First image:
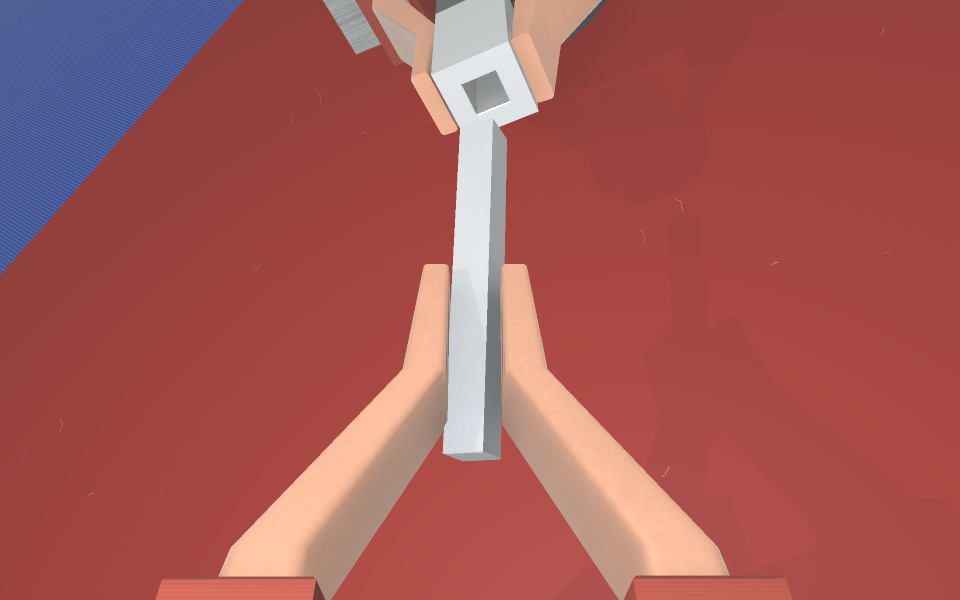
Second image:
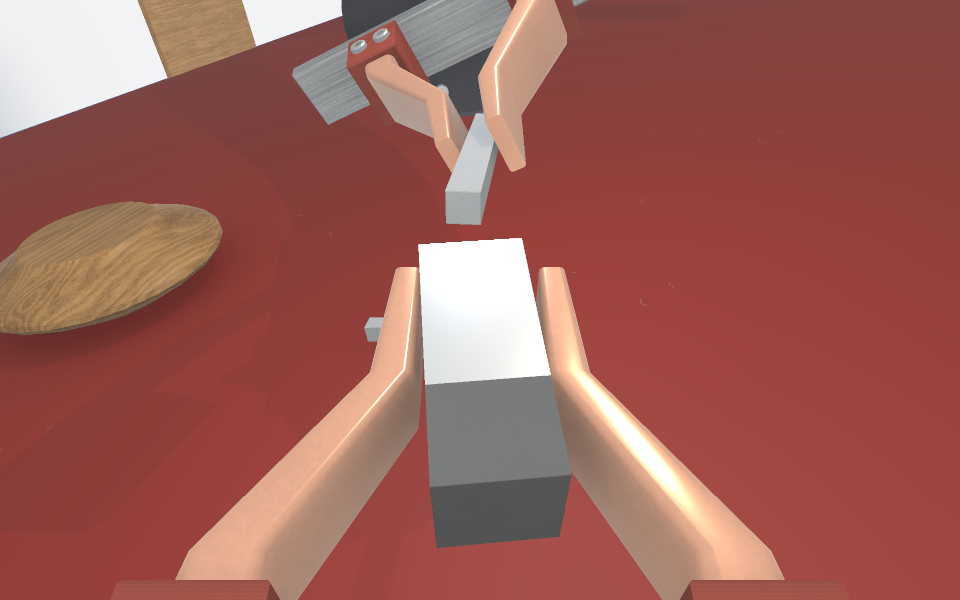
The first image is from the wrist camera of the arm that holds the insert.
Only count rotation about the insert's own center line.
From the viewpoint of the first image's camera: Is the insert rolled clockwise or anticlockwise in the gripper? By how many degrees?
Anticlockwise, 25°
